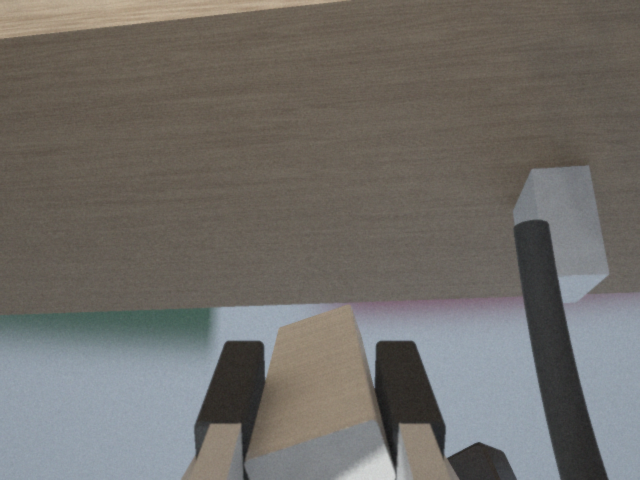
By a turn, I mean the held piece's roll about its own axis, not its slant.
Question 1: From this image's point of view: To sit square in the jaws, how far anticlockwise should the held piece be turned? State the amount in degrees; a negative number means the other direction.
-19
